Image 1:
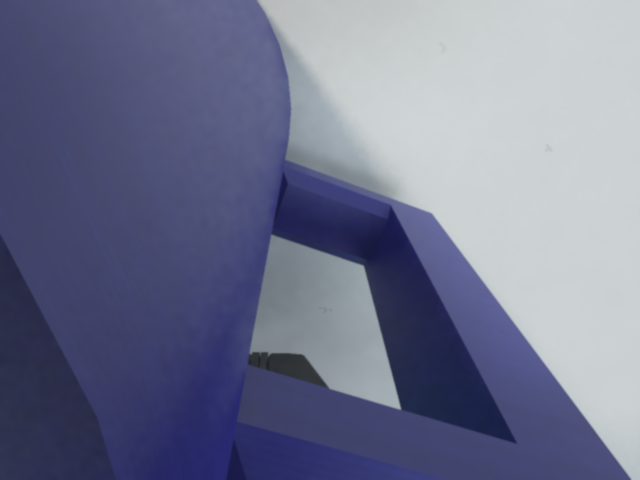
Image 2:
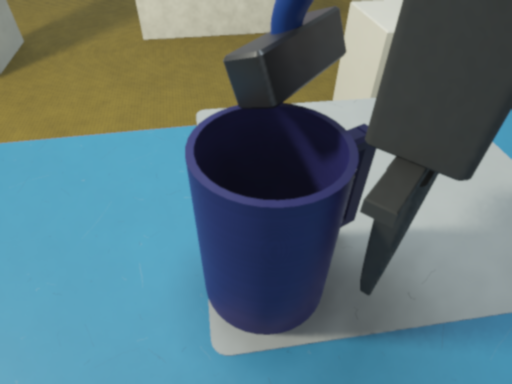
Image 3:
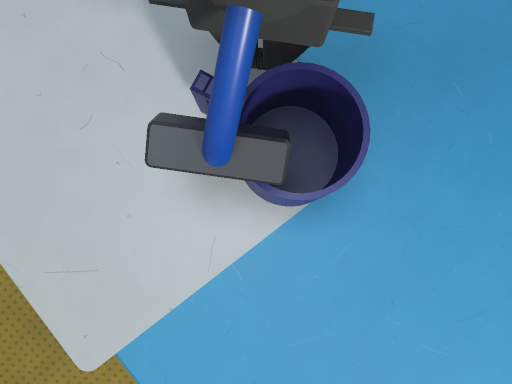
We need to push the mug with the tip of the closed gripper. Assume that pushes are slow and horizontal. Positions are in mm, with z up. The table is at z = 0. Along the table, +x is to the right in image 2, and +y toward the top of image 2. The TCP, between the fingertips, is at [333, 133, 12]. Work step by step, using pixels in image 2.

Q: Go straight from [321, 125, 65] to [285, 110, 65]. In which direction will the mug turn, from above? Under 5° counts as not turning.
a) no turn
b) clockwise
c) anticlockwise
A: Center of mass: [276, 226]
Path: [378, 231] to [298, 258]
Looking along the push, its line passes 35 mm left of the center of mass.
Pushing on the left turns it clockwise.
Answer: b
